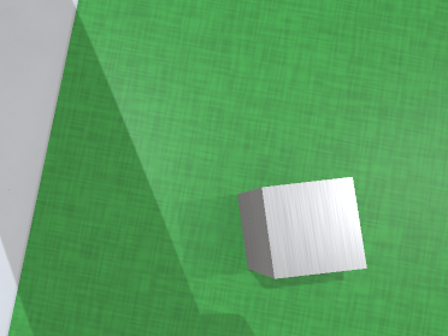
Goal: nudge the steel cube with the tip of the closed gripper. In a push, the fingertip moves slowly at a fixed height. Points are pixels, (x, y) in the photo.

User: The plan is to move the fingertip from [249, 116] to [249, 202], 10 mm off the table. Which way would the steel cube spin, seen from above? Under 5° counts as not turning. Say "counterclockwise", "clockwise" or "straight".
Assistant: counterclockwise
